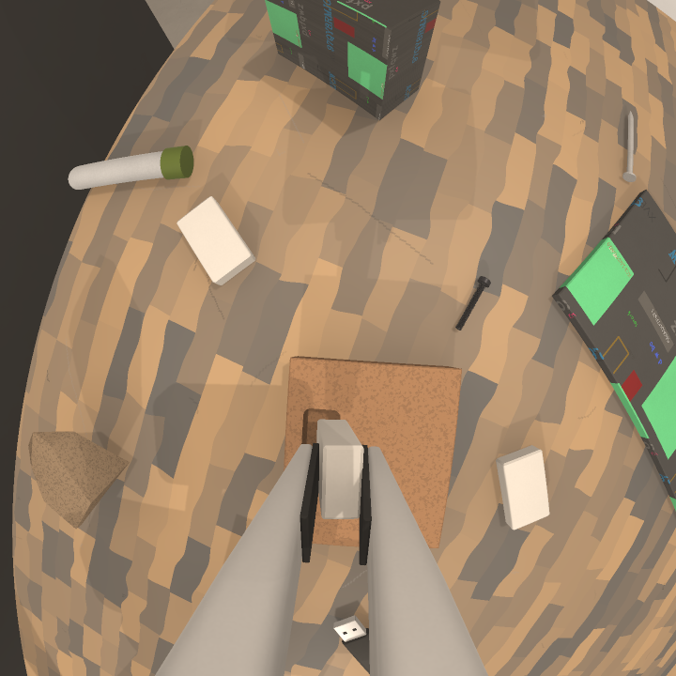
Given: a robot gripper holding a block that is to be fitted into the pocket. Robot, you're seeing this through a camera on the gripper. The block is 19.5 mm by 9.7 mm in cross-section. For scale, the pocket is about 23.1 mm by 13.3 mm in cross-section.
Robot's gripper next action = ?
Swing the block's back end 7° to the left, pivoting on its tip. Turn it 2° clockwise, as seen from its back end. Shift the block 4.6 mm to the left. Then push it straight in.

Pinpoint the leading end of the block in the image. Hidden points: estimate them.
(331, 448)

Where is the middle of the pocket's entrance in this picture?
(320, 440)

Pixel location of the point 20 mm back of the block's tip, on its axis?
(337, 466)

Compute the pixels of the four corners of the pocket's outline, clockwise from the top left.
(303, 407), (340, 410), (336, 472), (300, 469)

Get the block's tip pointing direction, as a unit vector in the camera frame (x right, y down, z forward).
[-0.10, 0.03, 1.00]

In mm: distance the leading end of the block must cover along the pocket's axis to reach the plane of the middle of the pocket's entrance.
Hard to tell from nearly end-on: roughly 2 to 17 mm. A side view would help.

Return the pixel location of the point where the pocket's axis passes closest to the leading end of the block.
(317, 449)

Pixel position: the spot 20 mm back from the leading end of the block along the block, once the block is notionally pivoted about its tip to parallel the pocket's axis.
(327, 466)

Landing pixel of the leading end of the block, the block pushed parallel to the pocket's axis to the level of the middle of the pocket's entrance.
(332, 439)

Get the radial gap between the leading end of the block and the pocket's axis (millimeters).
4.6
